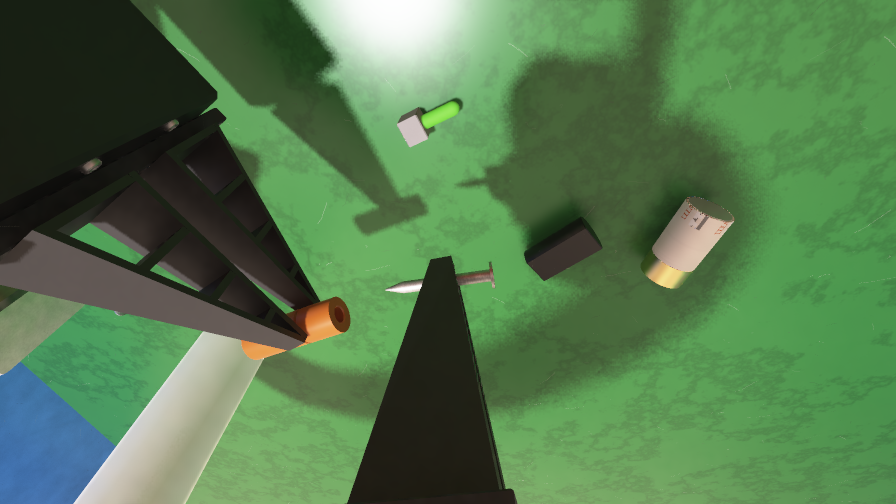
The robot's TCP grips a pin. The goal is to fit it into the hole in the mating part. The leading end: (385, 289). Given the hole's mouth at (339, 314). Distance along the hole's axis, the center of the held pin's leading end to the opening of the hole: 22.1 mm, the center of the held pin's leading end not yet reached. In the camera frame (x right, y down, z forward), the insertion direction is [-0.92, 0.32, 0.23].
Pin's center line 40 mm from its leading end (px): (489, 275)
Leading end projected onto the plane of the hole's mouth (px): (336, 306)
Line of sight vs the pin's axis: 72.8°

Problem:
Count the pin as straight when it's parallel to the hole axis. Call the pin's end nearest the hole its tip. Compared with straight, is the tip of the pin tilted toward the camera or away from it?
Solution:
The tip is tilted 6.6° toward the camera.

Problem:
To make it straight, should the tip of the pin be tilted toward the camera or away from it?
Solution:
The tip should be tilted 6.6° away from the camera.
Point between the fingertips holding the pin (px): (445, 271)
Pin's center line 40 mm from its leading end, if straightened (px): (484, 256)
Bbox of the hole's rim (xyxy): [335, 306, 344, 322]

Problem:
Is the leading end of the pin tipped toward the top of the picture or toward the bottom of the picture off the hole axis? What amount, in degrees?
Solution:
Up, 10.4°
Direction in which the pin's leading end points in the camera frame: [-0.98, 0.15, 0.13]

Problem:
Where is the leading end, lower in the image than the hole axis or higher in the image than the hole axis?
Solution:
Higher

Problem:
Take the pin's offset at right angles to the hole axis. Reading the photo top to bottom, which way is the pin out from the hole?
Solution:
Toward the top
